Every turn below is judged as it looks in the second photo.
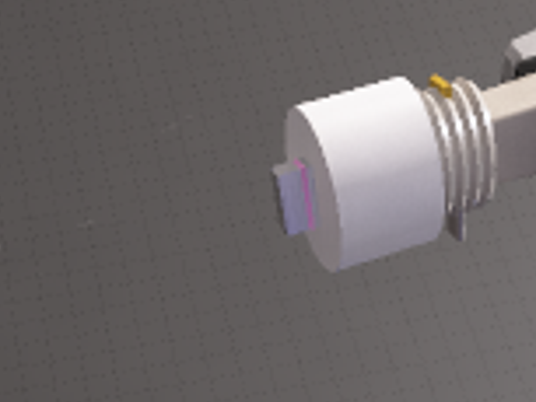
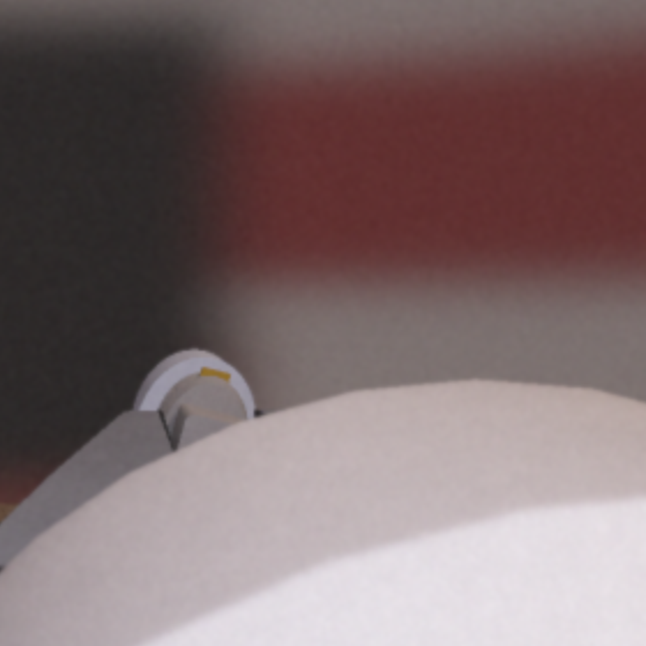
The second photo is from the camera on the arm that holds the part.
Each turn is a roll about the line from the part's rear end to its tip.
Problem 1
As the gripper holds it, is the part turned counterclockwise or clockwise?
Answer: Clockwise
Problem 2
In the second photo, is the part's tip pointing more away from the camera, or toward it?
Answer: Away
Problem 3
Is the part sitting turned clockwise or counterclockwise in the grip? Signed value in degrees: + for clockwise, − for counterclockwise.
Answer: 15.1
